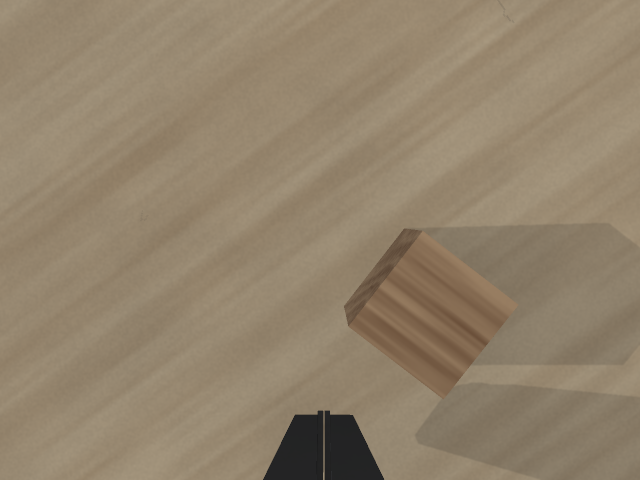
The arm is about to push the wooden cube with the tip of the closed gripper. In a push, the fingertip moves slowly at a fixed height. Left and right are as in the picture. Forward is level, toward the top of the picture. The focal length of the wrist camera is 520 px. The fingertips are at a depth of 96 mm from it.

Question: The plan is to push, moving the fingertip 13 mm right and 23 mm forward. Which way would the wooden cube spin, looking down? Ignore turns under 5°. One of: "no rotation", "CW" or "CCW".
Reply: CW

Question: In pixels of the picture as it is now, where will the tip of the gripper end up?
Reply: (394, 313)

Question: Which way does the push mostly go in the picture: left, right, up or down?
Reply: up
